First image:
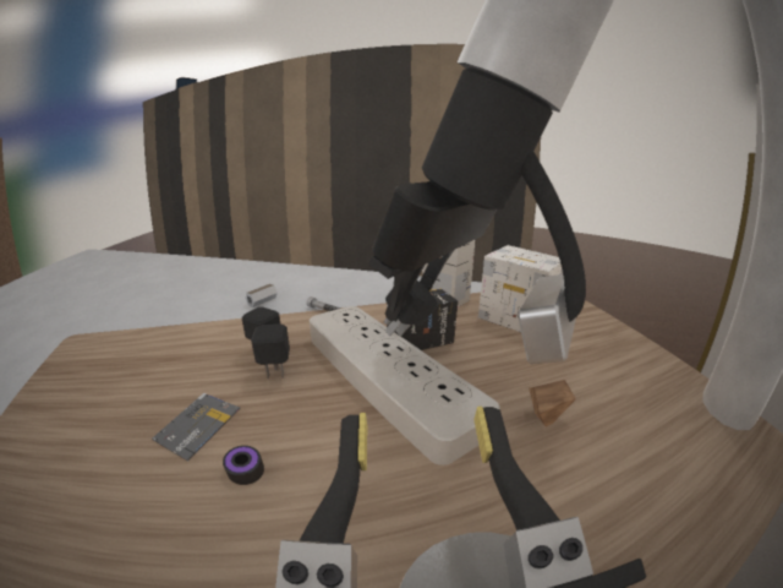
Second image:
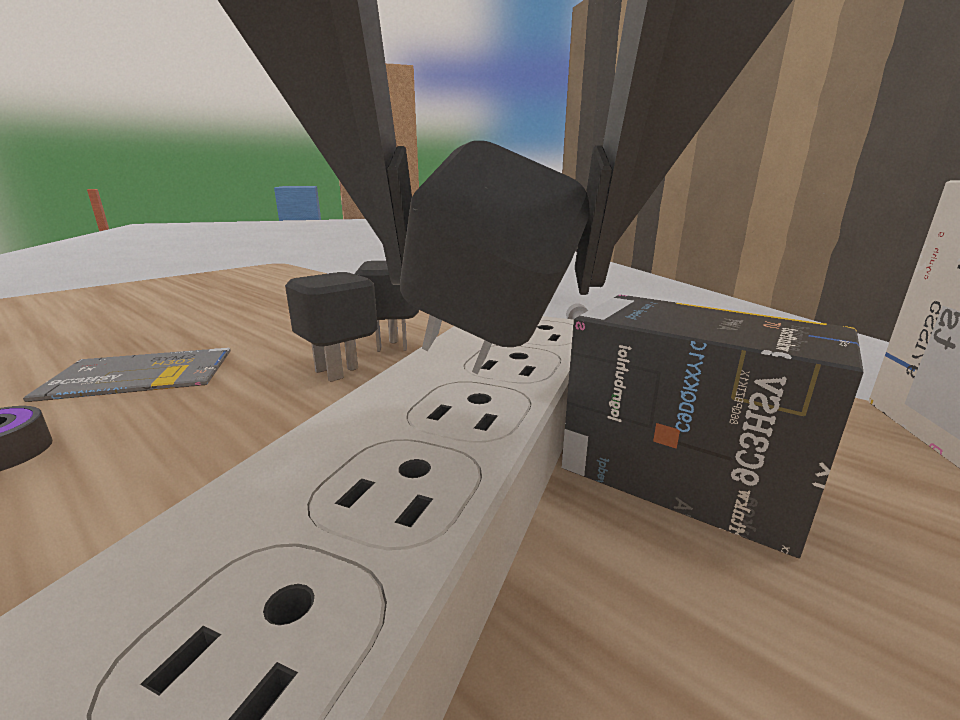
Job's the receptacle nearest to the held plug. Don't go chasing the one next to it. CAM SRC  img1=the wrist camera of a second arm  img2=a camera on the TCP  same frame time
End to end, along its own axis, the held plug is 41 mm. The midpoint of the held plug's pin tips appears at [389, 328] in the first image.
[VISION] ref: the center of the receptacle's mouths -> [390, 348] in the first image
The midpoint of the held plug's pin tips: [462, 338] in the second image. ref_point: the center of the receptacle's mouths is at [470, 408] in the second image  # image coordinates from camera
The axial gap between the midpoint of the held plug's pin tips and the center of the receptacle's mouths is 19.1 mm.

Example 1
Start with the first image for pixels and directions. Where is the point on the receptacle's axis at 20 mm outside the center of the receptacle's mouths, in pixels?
[390, 326]
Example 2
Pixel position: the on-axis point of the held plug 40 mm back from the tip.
[420, 291]
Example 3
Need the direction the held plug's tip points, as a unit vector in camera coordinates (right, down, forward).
[-0.56, 0.73, 0.39]
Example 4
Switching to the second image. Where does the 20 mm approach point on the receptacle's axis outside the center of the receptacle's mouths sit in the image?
[470, 334]
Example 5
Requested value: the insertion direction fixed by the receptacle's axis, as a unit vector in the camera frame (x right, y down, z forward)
[0.00, 0.93, 0.37]
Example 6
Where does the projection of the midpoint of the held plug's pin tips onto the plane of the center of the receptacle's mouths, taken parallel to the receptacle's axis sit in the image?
[463, 408]
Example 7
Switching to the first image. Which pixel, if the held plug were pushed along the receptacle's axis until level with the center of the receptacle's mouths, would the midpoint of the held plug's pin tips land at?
[389, 349]
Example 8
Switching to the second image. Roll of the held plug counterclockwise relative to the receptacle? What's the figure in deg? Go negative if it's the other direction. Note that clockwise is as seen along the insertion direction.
5
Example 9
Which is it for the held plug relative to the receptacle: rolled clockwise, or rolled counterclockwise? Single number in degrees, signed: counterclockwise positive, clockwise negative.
5
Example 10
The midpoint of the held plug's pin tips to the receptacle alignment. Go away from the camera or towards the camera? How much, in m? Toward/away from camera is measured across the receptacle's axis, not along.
0.000 m
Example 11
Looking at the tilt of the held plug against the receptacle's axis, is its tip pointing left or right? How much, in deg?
Left, 13°
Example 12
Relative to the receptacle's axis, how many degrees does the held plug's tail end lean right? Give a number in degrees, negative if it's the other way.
13
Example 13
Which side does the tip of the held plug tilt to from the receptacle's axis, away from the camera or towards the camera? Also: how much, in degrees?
Away, 32°
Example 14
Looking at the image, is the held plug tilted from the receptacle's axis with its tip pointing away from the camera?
Yes
